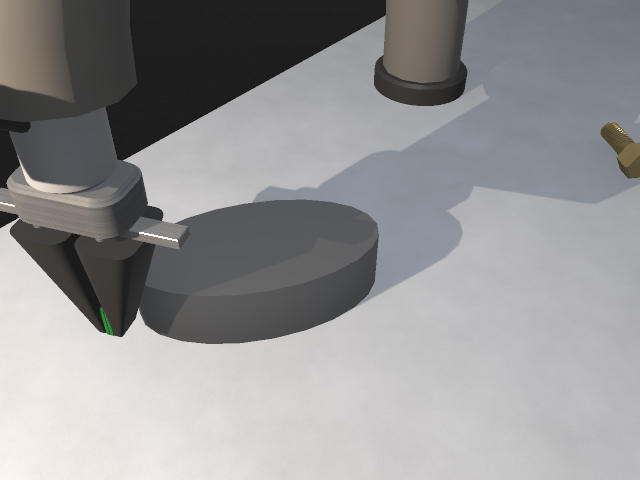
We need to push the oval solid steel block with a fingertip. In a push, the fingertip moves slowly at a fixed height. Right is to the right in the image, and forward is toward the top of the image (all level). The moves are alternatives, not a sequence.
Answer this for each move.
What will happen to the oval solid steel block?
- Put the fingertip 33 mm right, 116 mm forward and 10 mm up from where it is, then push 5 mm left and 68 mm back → It slides, and turns counterclockwise by about 25° (seen from above).
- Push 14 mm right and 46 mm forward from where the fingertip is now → It slides, and turns clockwise by about 20° (seen from above).
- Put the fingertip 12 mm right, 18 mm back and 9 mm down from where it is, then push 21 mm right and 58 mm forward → It slides, and turns clockwise by about 20° (seen from above).
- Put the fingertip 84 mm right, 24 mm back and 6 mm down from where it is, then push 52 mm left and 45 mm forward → It slides, and turns clockwise by about 25° (seen from above).
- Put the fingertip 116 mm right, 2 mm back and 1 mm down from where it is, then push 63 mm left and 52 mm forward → It slides, and turns clockwise by about 30° (seen from above).
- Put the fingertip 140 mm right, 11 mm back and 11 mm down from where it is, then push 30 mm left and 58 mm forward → It slides, and turns counterclockwise by about 25° (seen from above).
